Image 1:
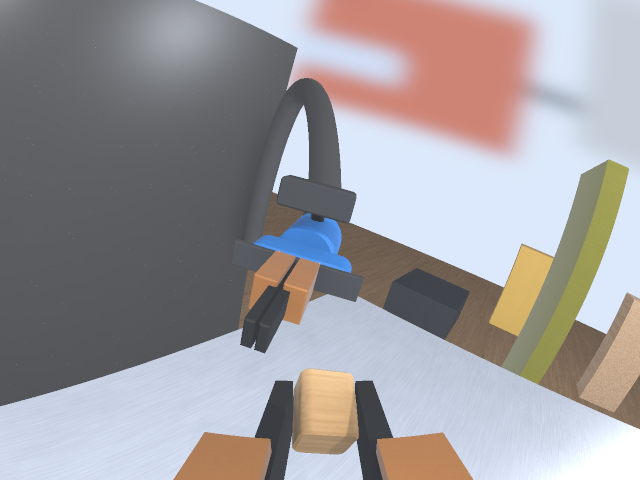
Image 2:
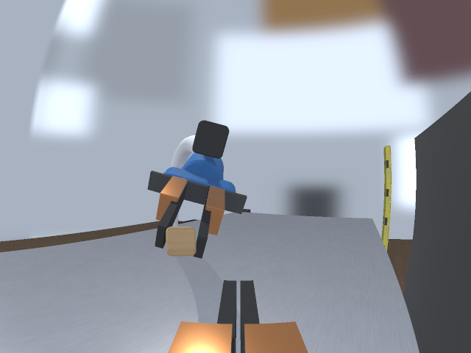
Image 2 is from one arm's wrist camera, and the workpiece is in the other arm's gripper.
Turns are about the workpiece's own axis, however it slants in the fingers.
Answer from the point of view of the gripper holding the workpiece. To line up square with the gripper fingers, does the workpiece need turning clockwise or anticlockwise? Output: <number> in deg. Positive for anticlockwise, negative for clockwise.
15

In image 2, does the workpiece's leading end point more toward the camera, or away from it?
toward

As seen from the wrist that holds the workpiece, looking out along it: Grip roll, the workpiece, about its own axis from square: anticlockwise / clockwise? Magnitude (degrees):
15° clockwise

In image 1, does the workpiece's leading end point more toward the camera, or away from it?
away
